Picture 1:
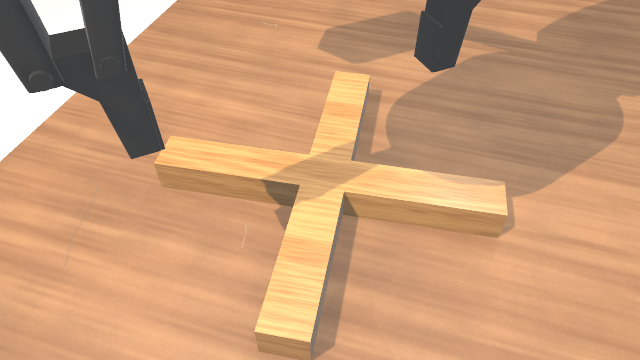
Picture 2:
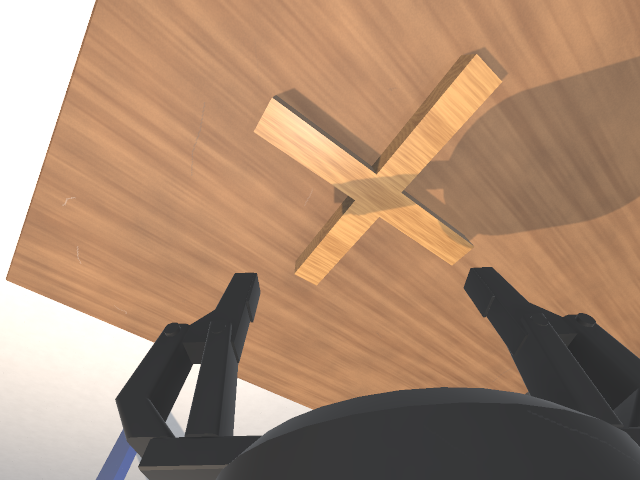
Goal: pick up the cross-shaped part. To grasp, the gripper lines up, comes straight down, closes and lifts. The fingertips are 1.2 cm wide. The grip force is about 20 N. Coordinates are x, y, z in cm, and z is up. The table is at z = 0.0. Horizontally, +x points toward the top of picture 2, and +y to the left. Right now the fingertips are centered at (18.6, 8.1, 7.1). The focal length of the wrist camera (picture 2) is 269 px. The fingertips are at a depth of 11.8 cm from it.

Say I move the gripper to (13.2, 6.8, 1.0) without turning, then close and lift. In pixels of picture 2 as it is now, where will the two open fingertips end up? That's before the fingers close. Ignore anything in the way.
(301, 283) and (424, 280)

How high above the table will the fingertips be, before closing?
1.0 cm

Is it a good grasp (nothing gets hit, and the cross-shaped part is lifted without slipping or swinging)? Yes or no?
No
